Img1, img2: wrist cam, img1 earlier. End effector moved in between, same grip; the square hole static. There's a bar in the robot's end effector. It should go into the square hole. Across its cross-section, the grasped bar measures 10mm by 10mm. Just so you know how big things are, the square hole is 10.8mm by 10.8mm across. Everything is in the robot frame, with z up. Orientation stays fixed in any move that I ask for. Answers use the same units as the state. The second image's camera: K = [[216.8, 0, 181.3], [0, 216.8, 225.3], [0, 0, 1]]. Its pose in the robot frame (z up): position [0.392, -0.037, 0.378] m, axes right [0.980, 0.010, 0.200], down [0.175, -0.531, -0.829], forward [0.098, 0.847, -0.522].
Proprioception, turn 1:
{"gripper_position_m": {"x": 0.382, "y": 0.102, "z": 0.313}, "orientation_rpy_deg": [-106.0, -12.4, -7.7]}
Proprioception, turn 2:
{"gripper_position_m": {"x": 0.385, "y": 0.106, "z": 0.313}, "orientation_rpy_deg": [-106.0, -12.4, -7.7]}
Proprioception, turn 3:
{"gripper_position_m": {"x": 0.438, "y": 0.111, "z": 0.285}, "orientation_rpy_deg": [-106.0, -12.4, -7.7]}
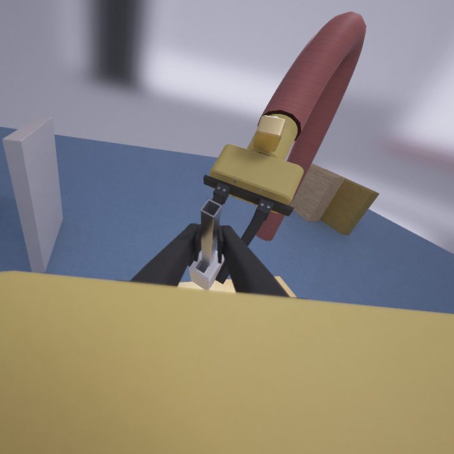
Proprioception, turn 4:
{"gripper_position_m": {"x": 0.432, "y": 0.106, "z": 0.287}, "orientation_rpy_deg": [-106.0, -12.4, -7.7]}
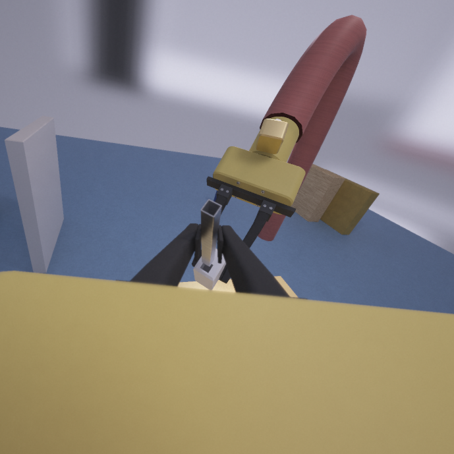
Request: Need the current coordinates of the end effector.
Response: {"x": 0.432, "y": 0.106, "z": 0.287}
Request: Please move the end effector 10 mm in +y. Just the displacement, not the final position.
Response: {"x": 0.000, "y": 0.010, "z": 0.000}
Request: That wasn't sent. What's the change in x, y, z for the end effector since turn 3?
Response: {"x": -0.006, "y": -0.005, "z": 0.002}
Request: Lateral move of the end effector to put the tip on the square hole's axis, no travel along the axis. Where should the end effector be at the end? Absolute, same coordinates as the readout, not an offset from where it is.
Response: {"x": 0.431, "y": 0.103, "z": 0.285}
